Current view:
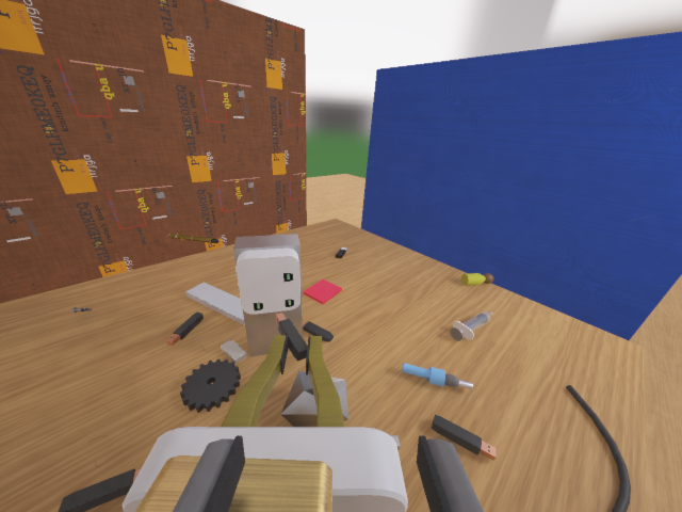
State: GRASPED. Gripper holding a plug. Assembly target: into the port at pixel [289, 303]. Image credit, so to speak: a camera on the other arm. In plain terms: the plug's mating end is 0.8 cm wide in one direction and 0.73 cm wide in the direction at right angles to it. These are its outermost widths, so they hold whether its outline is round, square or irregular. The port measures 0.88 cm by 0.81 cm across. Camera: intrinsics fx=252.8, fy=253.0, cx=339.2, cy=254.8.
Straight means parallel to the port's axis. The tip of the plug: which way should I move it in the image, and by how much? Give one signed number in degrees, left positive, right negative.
-19°
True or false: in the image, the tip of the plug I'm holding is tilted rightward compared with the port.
False
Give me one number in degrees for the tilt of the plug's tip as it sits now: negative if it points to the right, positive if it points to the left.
+19°
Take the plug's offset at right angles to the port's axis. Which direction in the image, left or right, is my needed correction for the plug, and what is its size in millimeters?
Right, 11 mm
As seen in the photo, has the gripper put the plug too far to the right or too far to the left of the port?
It has put it too far to the left.
